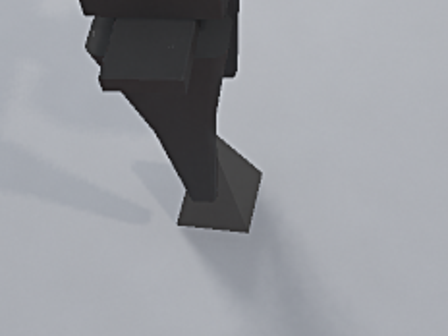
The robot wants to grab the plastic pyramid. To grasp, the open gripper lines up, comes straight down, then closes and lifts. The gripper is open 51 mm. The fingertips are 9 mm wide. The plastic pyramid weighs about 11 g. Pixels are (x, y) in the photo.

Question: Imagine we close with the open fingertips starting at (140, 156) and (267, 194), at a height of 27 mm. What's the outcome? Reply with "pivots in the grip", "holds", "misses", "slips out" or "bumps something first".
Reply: slips out
